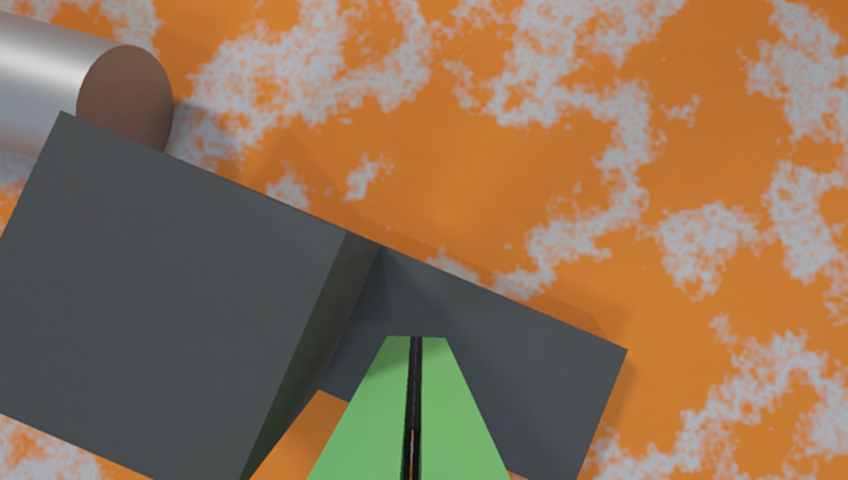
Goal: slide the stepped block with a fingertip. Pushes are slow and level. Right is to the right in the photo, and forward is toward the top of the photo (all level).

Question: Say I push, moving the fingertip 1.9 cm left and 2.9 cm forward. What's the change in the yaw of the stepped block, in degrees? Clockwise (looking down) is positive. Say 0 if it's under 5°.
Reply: -14

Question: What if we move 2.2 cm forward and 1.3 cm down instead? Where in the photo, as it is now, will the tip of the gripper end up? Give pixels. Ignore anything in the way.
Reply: [415, 269]

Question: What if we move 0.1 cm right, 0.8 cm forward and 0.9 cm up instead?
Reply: [419, 337]

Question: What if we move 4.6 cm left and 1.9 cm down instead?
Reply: [251, 346]
